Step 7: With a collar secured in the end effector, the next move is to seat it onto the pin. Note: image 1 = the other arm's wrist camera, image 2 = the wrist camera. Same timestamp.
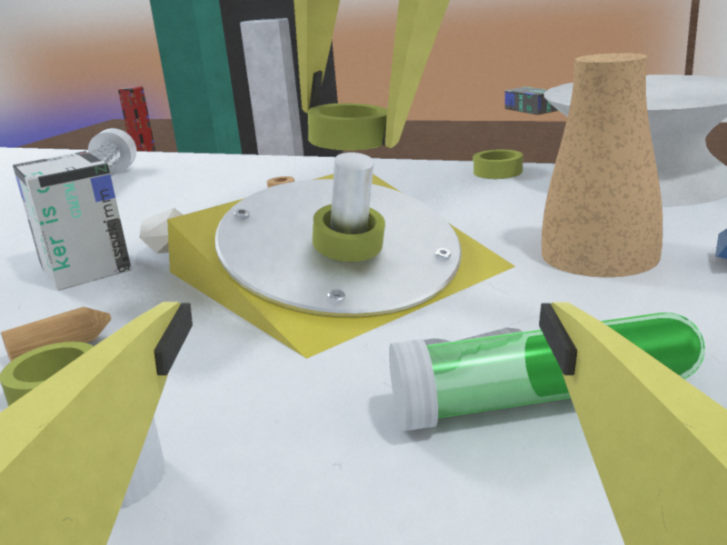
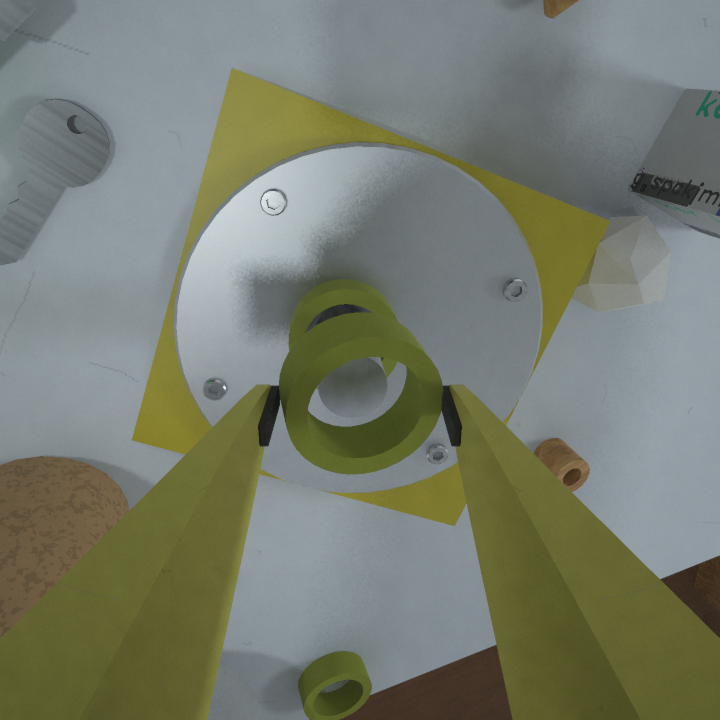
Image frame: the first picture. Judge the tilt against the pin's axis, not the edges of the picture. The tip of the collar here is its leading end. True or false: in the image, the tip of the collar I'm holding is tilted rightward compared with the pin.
True

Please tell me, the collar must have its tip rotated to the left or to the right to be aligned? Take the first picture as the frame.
To the left.

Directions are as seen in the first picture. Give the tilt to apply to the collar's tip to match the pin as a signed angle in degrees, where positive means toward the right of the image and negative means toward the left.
-4°

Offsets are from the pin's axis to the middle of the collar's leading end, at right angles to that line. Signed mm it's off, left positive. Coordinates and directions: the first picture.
3 mm

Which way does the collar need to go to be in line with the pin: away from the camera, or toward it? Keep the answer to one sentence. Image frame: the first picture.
It needs to go away from the camera.

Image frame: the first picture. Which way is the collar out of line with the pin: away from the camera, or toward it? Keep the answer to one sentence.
It is out of line toward the camera.

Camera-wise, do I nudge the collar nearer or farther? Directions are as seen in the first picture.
farther

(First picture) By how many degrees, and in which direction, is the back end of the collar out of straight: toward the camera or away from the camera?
10°, away from the camera

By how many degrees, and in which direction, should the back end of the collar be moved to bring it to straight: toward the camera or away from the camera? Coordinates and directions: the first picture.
10°, toward the camera
